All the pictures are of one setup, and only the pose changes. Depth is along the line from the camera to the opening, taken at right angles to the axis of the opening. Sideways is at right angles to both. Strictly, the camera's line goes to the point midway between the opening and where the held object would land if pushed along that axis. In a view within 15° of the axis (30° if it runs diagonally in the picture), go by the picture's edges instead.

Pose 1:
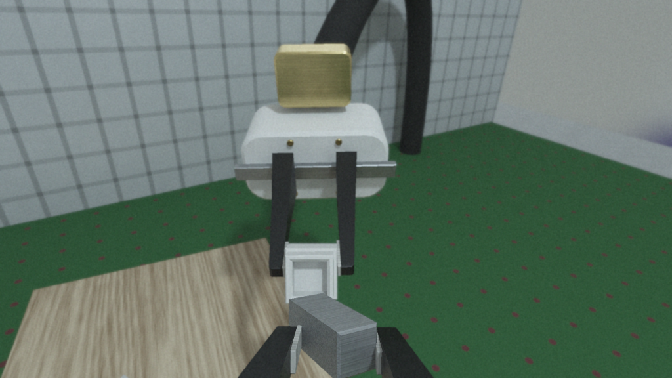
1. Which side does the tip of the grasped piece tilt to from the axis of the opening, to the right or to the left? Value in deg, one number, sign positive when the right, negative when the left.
-30

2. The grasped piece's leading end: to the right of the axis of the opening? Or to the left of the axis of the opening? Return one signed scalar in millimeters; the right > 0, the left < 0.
2

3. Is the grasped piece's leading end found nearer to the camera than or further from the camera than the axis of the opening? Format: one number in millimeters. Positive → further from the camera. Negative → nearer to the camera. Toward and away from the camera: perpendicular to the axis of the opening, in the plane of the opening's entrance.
5

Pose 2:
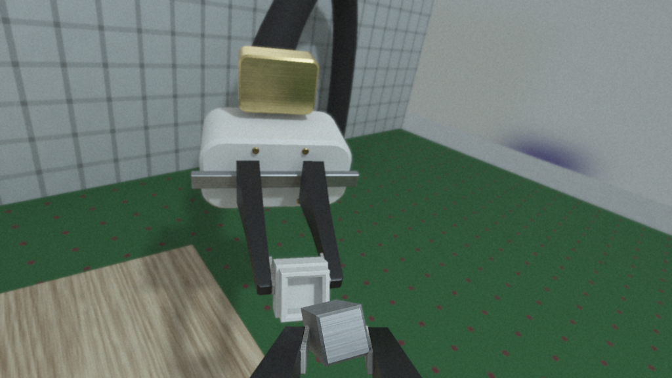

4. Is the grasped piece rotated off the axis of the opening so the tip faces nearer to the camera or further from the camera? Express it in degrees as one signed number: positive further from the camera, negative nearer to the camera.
15

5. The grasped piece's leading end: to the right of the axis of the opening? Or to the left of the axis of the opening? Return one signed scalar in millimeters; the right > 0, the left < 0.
0

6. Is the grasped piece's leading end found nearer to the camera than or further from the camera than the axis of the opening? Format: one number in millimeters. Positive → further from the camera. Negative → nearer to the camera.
3

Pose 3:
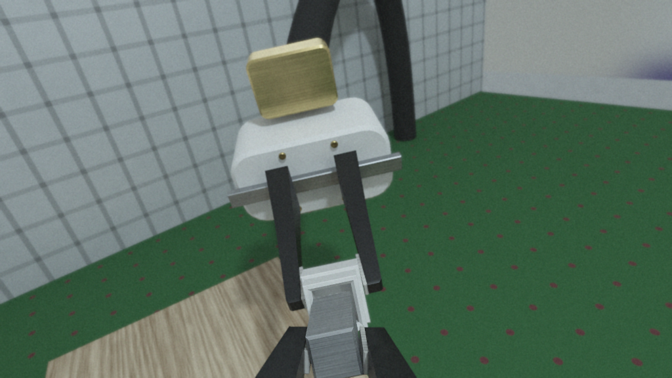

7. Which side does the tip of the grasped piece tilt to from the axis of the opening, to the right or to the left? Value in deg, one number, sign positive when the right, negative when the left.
0

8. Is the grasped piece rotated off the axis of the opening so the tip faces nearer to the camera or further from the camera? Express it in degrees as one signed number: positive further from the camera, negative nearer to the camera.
0

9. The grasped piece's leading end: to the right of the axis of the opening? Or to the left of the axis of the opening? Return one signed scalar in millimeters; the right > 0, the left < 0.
0

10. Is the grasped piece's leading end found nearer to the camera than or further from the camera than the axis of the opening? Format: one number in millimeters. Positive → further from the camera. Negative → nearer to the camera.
0

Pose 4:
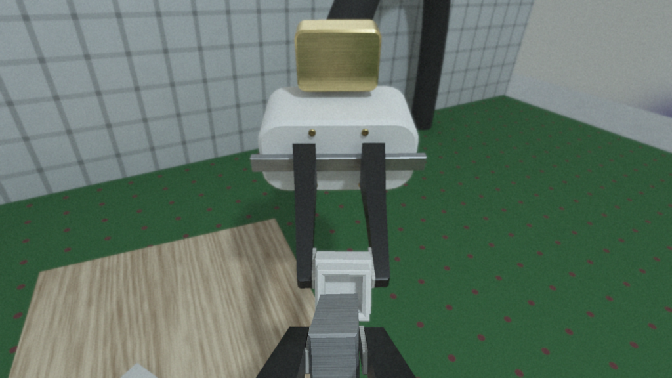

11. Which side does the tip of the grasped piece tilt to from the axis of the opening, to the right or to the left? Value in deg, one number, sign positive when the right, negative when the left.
3

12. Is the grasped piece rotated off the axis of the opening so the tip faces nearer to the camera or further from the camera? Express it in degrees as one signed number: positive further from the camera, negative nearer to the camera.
4

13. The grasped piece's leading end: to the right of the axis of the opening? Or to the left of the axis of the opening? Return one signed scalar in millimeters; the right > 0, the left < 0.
-2

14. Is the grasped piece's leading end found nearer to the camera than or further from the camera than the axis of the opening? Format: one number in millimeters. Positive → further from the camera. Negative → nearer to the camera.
1

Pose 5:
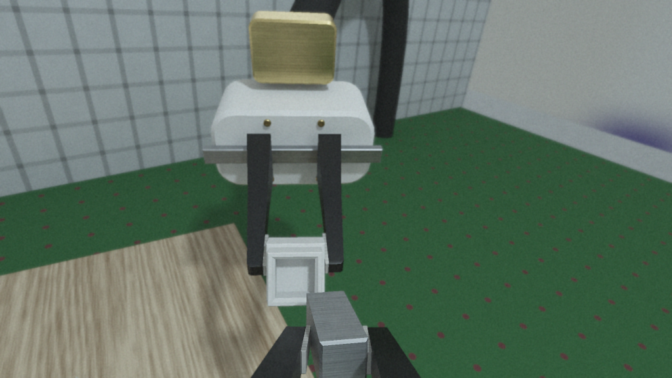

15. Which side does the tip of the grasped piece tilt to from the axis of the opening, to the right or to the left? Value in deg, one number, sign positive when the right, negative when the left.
-6

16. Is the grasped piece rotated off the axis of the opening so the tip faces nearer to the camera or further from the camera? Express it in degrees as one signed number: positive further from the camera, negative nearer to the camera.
-3

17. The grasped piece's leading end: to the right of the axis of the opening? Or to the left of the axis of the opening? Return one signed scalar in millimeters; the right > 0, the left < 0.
11

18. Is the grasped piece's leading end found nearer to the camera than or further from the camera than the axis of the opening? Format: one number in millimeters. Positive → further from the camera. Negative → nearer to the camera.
10

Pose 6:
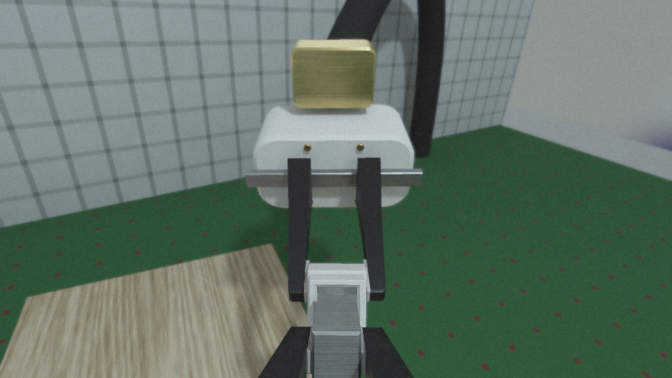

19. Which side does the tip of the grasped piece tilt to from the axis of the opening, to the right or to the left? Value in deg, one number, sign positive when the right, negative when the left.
0

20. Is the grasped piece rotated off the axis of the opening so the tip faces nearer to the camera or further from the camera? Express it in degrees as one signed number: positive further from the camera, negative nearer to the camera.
0

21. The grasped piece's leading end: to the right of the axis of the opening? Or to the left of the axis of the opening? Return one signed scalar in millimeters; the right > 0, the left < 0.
0

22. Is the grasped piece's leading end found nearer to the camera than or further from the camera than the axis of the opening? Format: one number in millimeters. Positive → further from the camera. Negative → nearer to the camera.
0

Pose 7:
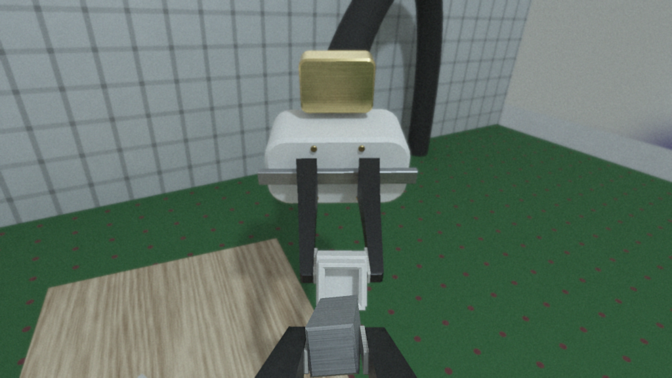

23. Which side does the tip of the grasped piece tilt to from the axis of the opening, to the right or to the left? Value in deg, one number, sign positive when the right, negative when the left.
5

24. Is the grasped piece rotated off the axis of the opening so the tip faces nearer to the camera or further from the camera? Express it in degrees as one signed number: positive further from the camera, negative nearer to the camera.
4

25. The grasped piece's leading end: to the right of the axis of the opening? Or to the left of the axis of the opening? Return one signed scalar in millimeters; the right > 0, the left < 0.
-1

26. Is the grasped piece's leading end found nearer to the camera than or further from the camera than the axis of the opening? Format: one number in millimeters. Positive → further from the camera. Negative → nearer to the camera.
2

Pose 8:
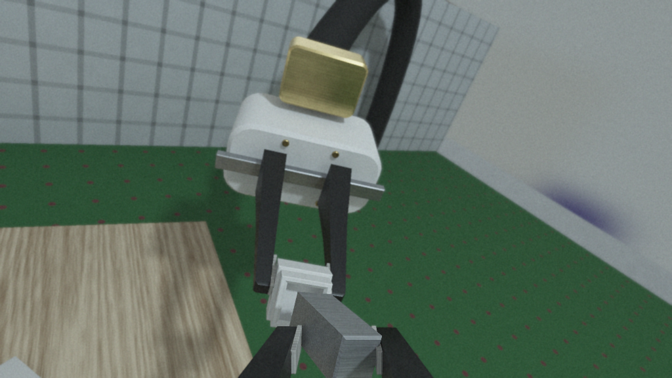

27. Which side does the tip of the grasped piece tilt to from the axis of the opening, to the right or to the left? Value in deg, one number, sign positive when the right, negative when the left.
-16

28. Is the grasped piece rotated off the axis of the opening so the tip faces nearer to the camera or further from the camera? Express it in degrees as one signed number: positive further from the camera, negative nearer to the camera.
-8

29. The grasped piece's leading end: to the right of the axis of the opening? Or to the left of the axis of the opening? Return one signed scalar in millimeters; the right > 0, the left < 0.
2

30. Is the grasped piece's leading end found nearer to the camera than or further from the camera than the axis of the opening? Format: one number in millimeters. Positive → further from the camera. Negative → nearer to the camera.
-4
